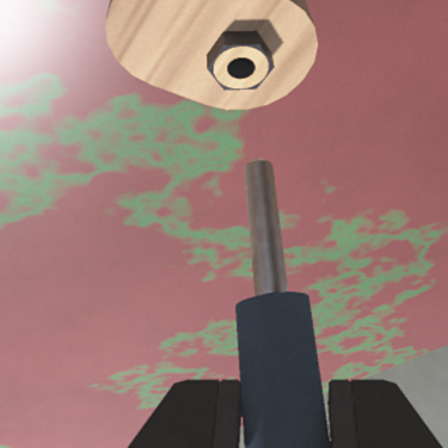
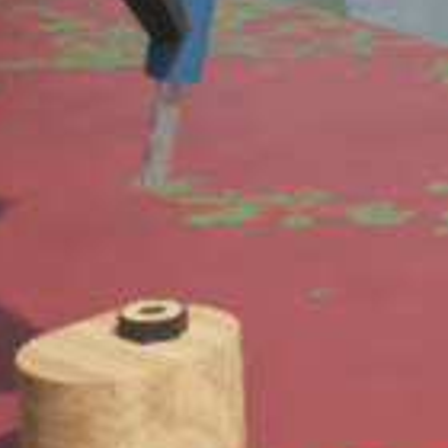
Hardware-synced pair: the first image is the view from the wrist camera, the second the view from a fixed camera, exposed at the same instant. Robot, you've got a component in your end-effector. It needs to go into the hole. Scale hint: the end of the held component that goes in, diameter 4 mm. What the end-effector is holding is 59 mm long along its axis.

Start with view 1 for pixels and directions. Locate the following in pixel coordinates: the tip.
x=258, y=163
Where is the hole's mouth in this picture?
x=241, y=68
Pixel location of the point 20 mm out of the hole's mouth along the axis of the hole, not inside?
x=253, y=162
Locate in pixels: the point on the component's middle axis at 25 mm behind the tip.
x=279, y=370
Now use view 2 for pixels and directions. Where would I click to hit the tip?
x=152, y=188
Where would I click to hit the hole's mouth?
x=152, y=310
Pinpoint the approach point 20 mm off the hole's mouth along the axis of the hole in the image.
x=144, y=185
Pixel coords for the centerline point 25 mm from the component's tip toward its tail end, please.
x=179, y=31
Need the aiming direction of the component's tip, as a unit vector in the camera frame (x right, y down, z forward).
[-0.20, 0.96, 0.21]
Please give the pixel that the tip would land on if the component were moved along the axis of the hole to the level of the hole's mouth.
x=159, y=308
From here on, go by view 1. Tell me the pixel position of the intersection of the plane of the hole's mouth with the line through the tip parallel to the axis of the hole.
x=245, y=72
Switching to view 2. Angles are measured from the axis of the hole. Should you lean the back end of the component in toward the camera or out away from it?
away
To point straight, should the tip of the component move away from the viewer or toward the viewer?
toward
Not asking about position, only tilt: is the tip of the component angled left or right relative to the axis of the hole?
left
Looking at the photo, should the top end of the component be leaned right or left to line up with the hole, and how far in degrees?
Left, 12°
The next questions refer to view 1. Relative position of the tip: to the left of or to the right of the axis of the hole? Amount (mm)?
right, 1 mm
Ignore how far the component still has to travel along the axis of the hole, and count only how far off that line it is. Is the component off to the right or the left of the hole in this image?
The right
